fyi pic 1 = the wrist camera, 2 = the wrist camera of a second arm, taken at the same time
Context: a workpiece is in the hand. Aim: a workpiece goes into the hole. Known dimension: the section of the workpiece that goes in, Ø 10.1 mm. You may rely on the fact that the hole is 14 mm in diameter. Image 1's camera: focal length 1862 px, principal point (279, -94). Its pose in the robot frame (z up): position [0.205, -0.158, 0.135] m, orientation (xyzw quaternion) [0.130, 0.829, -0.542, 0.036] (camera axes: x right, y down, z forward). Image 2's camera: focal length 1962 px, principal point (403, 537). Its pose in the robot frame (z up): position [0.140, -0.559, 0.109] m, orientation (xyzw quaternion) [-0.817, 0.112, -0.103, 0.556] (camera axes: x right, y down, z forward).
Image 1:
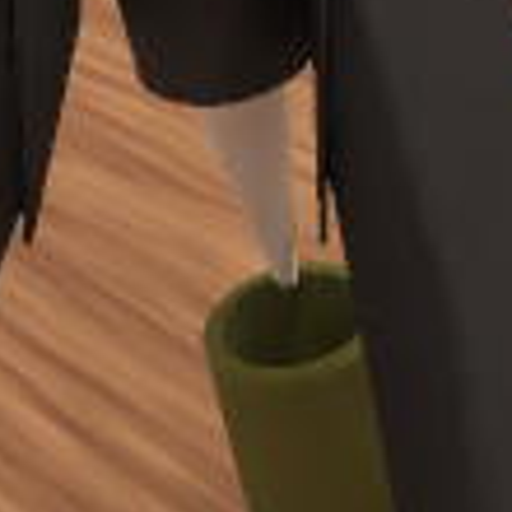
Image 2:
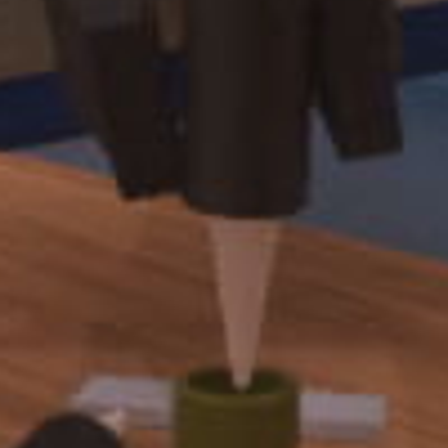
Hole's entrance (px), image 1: (294, 318)
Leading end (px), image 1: (287, 280)
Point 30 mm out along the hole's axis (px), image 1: (226, 41)
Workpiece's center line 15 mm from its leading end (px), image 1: (254, 149)
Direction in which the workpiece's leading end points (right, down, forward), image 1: [0.21, 0.89, 0.41]
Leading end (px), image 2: (241, 384)
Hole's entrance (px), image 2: (236, 382)
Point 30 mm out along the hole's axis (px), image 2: (239, 167)
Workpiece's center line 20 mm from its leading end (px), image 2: (244, 240)
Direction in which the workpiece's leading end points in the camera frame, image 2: [-0.05, 0.93, 0.36]
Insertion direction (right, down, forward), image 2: [-0.04, 0.93, 0.36]
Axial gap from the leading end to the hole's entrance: 0.001 m
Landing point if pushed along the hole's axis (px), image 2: (241, 391)
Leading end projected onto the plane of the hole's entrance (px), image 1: (289, 289)
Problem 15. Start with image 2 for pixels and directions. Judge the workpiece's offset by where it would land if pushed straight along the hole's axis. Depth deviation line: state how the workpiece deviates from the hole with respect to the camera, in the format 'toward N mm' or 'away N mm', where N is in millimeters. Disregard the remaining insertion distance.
toward 5 mm
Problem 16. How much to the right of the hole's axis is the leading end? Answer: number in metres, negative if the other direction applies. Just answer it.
0.001
